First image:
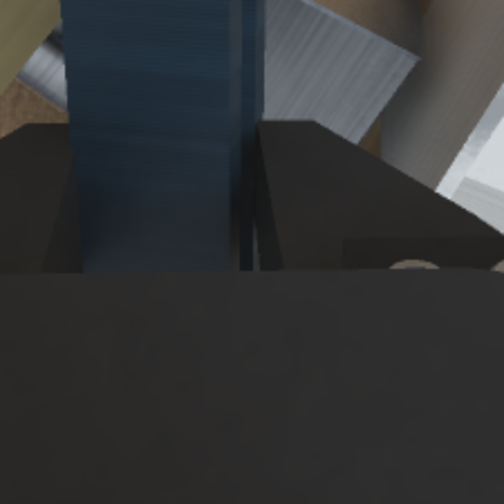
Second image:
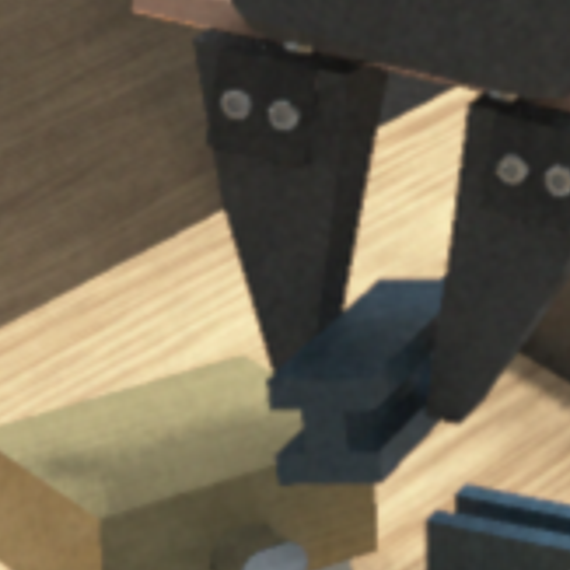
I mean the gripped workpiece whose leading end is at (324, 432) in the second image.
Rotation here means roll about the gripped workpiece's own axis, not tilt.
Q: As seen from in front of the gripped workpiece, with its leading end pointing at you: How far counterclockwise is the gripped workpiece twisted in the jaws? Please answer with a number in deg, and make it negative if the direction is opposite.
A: 15
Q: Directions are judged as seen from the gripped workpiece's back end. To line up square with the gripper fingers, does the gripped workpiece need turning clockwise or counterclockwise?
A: counterclockwise
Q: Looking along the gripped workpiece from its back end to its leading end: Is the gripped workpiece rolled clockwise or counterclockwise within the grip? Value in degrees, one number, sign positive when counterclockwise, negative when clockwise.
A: -15
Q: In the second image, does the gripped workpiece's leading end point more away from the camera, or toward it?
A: toward
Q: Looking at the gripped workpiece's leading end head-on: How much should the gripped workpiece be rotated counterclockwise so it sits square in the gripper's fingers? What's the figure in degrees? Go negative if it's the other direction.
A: -15
